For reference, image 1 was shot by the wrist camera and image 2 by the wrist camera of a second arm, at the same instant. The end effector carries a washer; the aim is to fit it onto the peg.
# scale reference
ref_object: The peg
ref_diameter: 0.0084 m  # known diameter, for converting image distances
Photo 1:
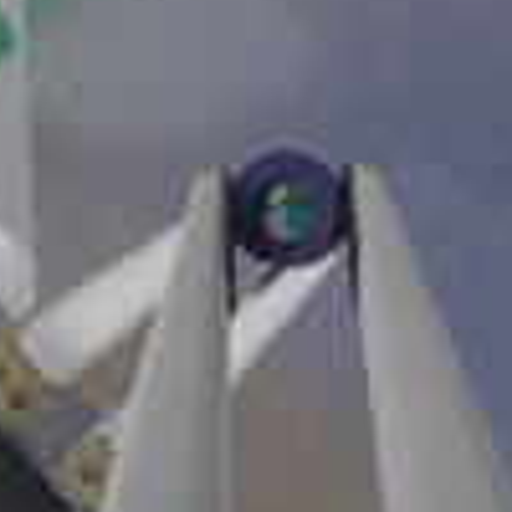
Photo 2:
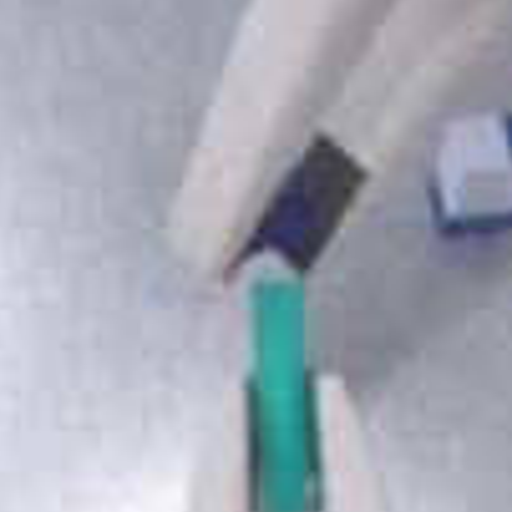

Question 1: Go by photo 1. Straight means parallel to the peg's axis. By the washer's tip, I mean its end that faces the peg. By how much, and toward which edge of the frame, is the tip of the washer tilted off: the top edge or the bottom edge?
10° toward the bottom edge
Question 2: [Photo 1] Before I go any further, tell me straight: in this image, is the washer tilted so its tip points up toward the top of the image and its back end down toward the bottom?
No
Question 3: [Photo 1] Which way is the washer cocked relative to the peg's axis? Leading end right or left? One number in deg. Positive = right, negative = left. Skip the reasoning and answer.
+17
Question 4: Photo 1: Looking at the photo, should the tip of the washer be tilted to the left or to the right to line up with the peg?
To the left.
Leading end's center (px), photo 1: (295, 213)
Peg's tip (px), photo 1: (310, 214)
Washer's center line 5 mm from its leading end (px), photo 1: (286, 208)
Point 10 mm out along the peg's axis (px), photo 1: (312, 216)
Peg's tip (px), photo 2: (276, 280)
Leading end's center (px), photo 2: (263, 246)
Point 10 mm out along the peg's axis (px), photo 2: (274, 216)
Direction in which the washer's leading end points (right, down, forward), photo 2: [0.35, 0.90, 0.25]
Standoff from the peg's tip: 5.3 mm
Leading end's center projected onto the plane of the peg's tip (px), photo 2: (264, 281)
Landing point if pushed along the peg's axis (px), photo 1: (295, 212)
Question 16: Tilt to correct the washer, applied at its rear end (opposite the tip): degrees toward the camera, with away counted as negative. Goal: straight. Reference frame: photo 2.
-6°
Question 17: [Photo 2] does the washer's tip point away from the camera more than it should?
yes
